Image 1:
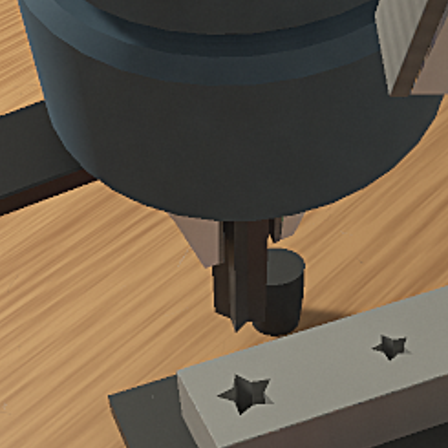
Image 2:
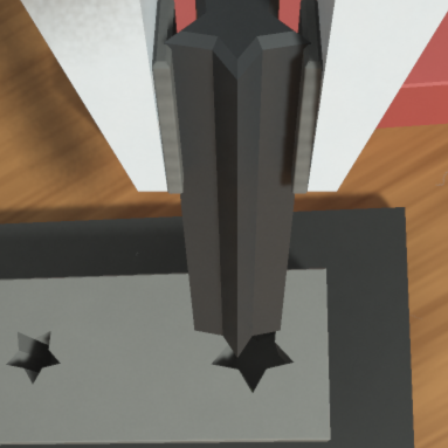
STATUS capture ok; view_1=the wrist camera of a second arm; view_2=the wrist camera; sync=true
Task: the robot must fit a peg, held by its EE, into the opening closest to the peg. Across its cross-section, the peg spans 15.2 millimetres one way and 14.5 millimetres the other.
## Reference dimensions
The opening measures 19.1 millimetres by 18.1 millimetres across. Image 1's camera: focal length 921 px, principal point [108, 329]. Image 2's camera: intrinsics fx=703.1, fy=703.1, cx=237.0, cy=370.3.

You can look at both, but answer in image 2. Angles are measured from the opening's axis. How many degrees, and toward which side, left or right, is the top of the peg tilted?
5 degrees, right
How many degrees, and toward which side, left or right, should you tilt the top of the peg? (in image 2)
5 degrees, left
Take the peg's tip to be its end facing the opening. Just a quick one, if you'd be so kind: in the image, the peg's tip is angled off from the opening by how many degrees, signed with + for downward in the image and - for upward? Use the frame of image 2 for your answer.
+21°
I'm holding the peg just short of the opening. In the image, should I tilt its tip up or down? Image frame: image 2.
Up
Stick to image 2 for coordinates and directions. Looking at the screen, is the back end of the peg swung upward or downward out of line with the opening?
upward
